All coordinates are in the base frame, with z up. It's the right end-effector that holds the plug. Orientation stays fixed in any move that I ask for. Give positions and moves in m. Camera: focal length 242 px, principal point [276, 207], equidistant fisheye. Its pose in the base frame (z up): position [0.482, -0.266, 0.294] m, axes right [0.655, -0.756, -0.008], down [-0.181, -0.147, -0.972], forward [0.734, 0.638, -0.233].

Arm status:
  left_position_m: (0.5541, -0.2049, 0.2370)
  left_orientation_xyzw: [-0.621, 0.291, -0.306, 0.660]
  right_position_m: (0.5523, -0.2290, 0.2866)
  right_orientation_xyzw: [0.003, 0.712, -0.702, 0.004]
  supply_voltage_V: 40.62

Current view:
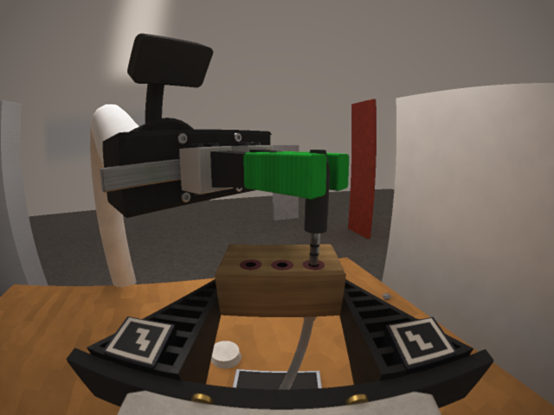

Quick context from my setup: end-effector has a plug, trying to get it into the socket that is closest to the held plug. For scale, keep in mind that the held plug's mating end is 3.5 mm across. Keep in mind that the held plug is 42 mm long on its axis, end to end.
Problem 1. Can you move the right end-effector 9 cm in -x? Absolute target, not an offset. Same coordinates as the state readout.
(0.4623, -0.2290, 0.2866)

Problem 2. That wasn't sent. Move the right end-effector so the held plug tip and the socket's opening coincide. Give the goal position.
(0.5523, -0.2290, 0.2865)
